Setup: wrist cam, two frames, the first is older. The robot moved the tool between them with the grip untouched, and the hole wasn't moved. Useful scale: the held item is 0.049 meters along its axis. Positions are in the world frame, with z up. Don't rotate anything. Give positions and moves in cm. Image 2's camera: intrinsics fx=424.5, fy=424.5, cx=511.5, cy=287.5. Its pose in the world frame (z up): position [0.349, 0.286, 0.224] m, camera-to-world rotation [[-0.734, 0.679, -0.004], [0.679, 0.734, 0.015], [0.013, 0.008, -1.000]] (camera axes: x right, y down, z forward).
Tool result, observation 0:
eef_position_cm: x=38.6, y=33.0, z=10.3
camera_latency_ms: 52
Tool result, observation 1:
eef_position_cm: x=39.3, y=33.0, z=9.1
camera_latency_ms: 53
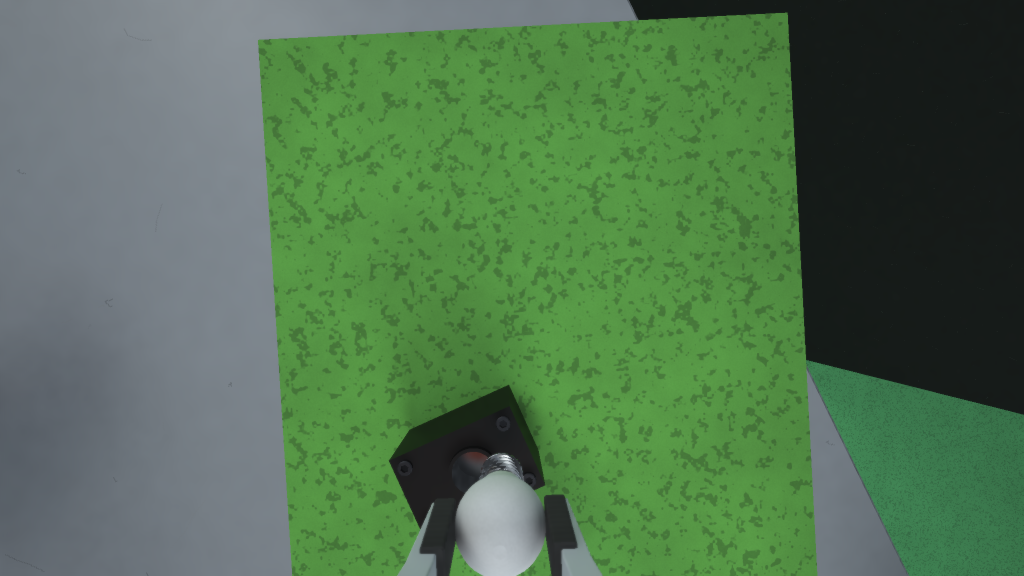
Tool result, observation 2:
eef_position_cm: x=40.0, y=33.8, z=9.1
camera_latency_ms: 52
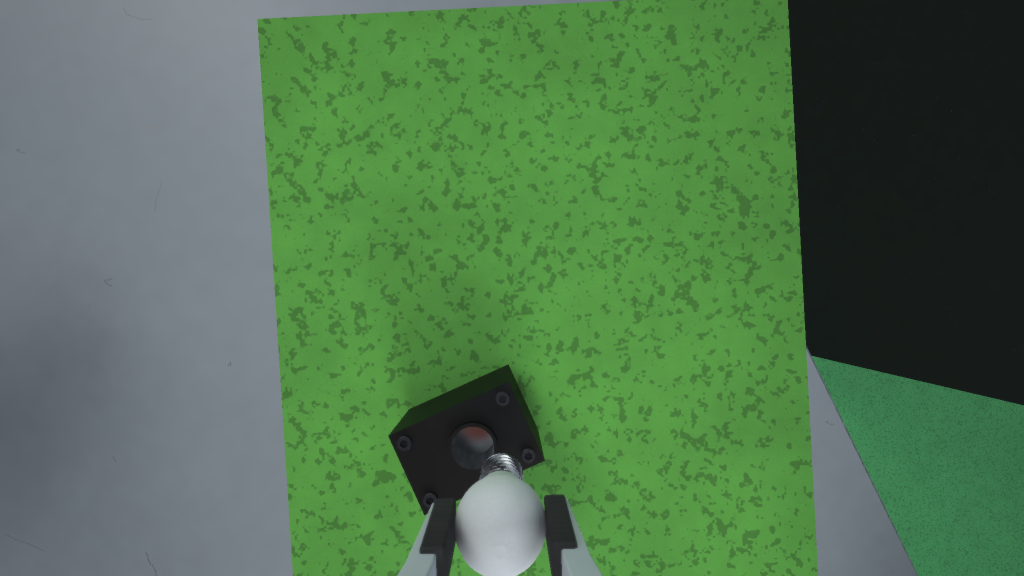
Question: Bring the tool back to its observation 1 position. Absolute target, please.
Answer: x=39.3, y=33.0, z=9.1
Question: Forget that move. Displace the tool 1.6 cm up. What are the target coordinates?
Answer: x=40.0, y=33.8, z=10.7
